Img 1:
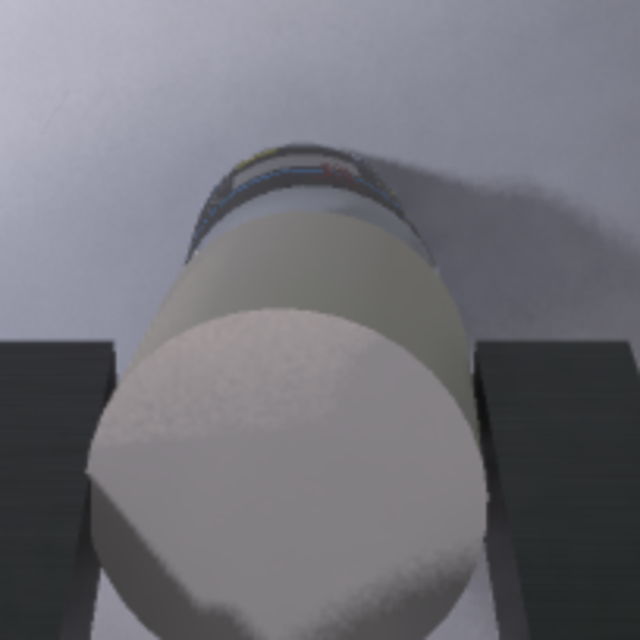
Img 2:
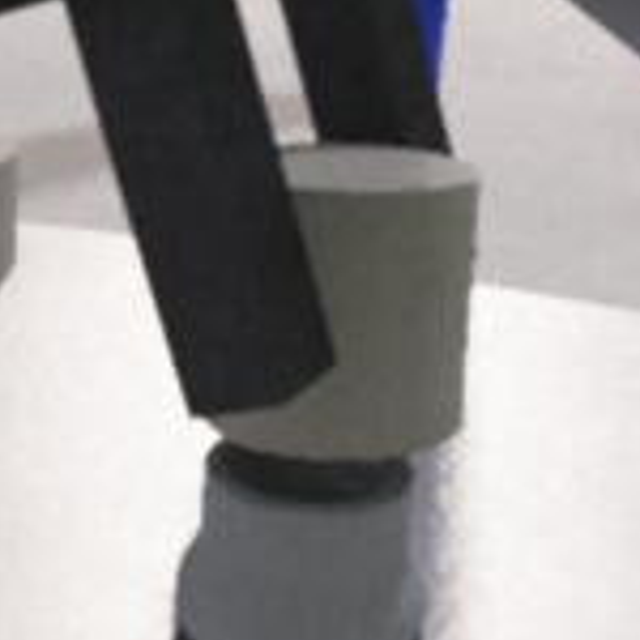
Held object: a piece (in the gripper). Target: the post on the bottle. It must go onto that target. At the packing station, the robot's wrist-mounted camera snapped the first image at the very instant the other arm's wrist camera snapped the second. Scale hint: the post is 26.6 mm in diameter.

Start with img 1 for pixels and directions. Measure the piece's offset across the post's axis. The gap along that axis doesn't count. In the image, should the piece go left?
No

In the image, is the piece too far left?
Yes

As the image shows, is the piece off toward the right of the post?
No

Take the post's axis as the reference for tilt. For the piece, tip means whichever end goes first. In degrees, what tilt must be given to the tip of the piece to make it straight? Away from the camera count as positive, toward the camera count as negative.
+4°

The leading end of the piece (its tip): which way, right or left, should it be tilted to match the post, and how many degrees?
Left, 6°

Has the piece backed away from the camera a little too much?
No

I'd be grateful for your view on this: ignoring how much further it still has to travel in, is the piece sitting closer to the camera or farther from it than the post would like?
closer
